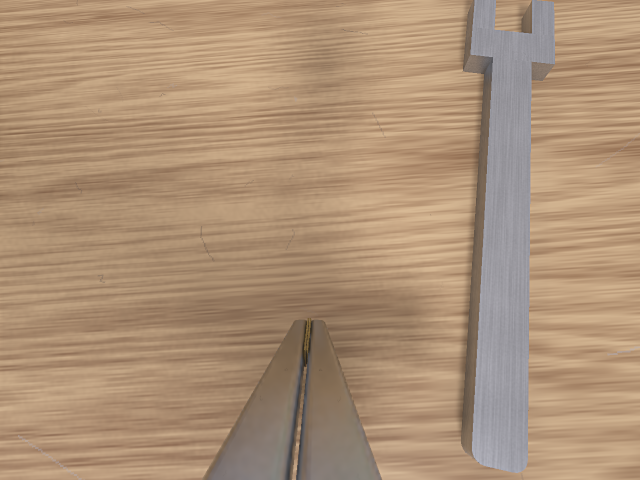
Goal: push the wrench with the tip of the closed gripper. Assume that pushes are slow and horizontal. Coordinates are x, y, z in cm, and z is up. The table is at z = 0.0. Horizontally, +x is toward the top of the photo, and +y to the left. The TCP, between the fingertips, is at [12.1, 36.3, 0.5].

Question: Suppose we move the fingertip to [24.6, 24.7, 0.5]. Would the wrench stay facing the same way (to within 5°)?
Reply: No.
